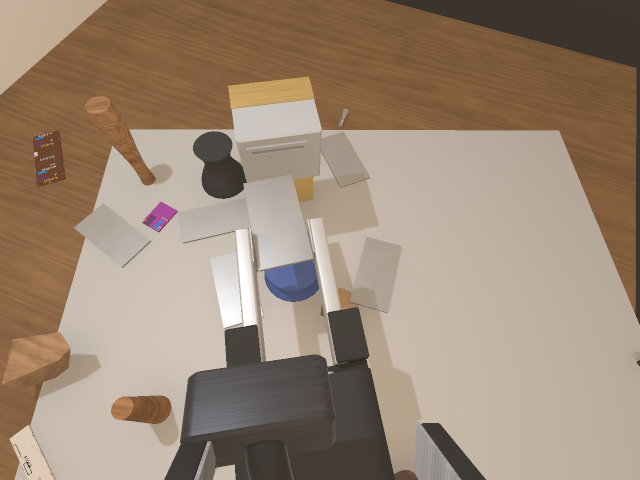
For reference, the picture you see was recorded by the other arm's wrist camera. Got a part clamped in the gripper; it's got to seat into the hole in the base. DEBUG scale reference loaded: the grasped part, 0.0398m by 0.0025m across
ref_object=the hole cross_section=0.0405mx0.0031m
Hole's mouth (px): [277, 150]
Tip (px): [267, 179]
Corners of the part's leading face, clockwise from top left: [243, 183], [291, 174], [291, 175], [243, 185]
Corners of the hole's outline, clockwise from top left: [251, 152], [303, 145], [303, 148], [252, 155]
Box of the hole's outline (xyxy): [251, 145, 303, 155]
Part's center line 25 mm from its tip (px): [273, 204]
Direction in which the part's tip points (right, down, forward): [-0.24, -0.86, 0.44]
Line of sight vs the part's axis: 52°
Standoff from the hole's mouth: 11.2 mm
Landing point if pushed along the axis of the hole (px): [265, 168]
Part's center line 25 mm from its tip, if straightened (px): [271, 205]
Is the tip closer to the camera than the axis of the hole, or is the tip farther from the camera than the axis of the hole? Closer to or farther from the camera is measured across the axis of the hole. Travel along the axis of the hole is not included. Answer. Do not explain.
Farther
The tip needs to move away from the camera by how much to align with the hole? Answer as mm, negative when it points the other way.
-20.3
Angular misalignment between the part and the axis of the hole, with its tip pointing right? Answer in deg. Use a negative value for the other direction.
-3
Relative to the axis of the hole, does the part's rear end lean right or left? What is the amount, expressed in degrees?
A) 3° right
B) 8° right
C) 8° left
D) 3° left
A
